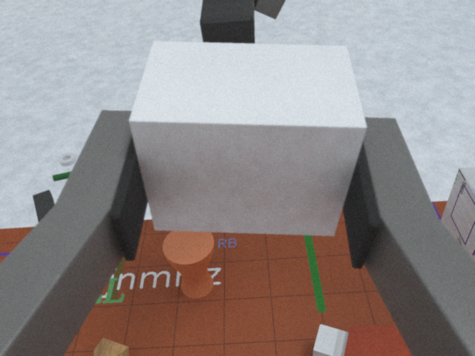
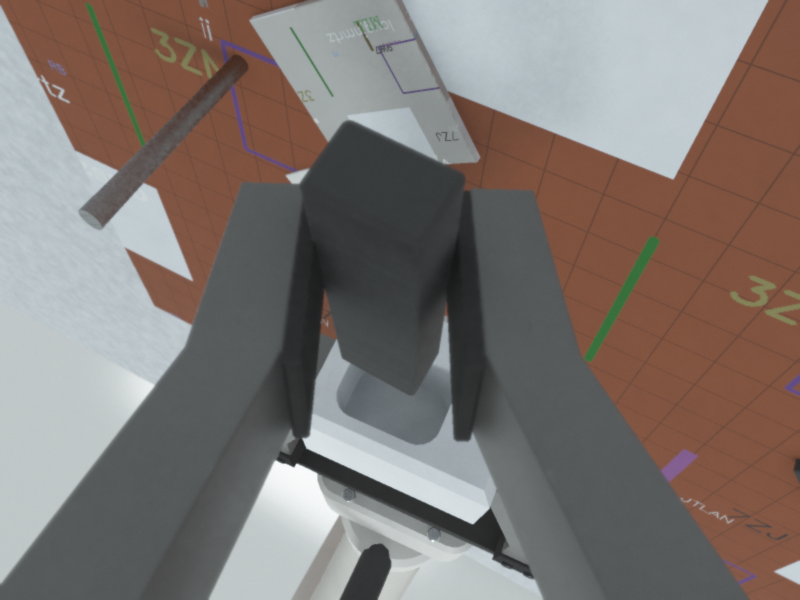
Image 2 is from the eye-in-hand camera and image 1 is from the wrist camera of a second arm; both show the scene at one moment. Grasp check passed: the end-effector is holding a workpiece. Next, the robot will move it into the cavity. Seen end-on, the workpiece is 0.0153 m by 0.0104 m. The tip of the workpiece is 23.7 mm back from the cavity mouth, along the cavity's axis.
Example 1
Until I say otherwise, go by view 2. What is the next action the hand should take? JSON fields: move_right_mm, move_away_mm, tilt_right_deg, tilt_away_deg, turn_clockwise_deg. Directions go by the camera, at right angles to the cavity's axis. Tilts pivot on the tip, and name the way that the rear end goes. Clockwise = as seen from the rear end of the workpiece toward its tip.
{"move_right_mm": 1.8, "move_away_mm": 0.3, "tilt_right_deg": 2, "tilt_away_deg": 1, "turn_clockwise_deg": -6}
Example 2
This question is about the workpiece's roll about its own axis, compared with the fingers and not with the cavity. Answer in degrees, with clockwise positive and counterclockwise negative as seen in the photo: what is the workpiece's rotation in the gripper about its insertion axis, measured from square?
+28.6°
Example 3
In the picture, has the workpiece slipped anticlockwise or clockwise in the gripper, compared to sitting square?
clockwise
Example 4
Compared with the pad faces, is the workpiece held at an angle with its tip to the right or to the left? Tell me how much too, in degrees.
Right, 1.7 deg
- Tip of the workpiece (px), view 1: (227, 35)
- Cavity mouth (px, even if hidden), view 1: (229, 87)
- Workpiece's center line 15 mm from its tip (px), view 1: (229, 9)
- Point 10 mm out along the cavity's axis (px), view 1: (231, 65)
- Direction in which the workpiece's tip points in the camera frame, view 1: [-0.02, 0.76, -0.65]
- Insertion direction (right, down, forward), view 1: [-0.04, 0.74, -0.67]
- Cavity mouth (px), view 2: (396, 390)
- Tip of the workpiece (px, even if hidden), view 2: (390, 354)
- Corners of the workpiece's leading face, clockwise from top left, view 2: (369, 317), (434, 352), (411, 392), (345, 356)
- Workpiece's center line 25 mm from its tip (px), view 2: (387, 302)
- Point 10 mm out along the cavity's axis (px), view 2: (398, 376)
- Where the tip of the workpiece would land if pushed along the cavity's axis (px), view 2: (388, 391)
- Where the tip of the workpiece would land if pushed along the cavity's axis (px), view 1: (223, 84)
